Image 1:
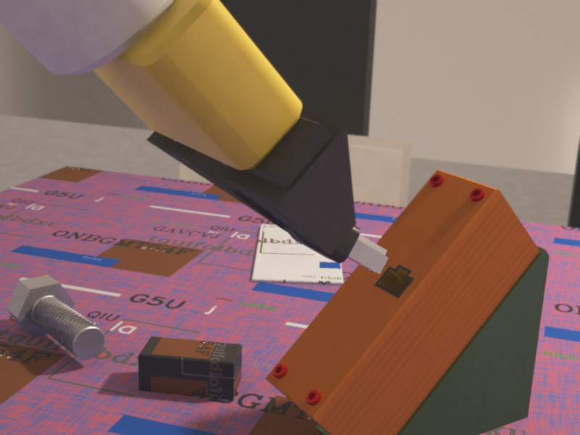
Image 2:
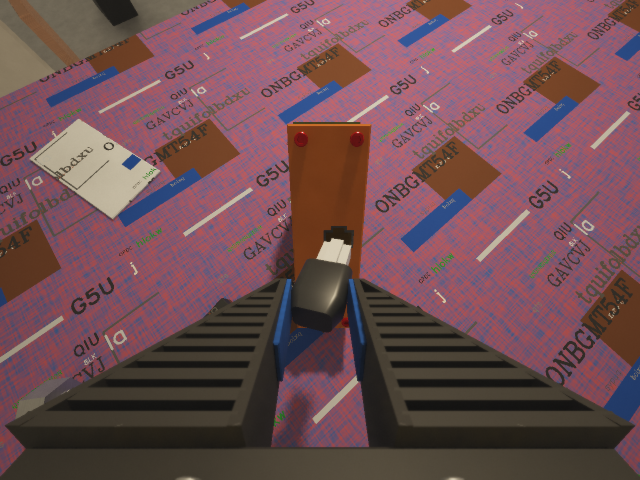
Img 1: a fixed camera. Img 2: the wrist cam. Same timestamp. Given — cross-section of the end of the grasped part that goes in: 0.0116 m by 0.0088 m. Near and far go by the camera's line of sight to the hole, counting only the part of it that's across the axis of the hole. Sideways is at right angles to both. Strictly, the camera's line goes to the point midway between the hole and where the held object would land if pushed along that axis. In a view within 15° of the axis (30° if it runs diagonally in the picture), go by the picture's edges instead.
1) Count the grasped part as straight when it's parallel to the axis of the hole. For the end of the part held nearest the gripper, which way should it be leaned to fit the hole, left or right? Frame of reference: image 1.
right
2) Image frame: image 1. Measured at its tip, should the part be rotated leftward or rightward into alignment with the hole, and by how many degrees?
Leftward, 17°
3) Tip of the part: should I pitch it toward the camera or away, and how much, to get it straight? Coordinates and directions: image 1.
Away, 13°
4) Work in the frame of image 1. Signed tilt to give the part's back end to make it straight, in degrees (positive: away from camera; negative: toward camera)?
-13°
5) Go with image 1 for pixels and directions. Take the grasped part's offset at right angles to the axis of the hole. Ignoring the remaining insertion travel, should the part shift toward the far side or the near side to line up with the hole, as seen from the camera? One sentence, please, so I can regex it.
It should shift toward the near side.
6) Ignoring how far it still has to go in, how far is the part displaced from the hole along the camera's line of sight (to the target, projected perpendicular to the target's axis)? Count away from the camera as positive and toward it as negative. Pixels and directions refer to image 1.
+1.1 mm
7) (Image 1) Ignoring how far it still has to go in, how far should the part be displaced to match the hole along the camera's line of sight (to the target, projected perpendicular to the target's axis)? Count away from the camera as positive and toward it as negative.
-1.1 mm
